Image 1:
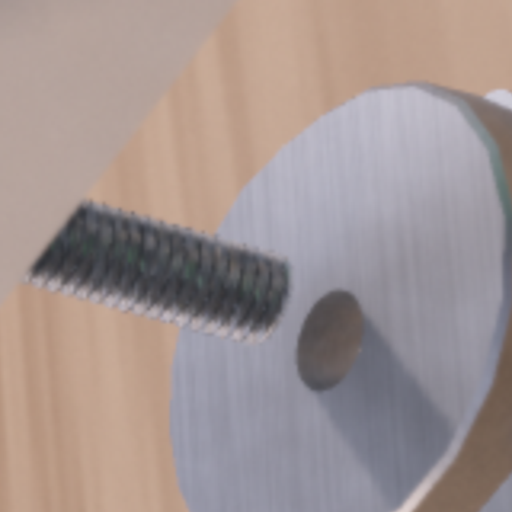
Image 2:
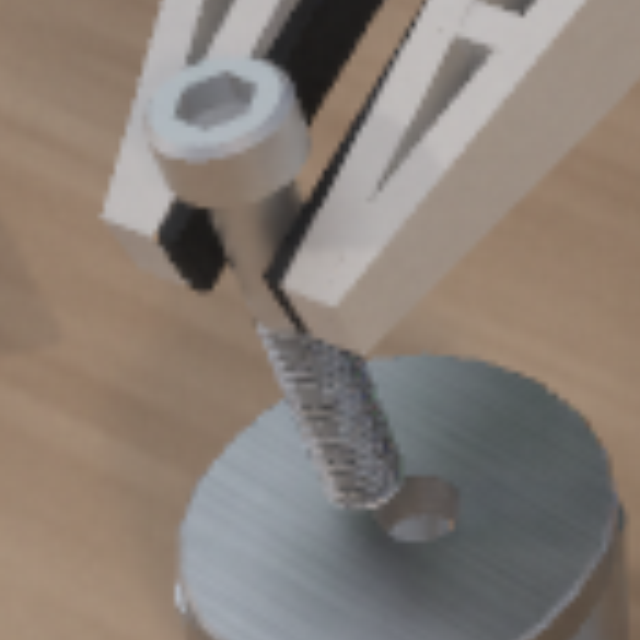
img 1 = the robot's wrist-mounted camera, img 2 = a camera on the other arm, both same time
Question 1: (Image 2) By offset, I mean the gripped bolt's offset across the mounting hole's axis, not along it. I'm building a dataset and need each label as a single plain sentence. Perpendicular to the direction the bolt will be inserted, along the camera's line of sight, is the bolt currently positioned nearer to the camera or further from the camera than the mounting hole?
It is positioned further from the camera.
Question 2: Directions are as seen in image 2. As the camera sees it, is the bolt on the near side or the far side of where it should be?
the far side
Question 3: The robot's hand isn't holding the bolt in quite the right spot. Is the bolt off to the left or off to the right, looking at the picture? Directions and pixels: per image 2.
It's off to the left.
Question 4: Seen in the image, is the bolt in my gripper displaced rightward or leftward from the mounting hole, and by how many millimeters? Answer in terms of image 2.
Leftward, 3 mm
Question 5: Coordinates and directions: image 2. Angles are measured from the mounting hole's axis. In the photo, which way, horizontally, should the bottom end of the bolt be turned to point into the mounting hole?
Left
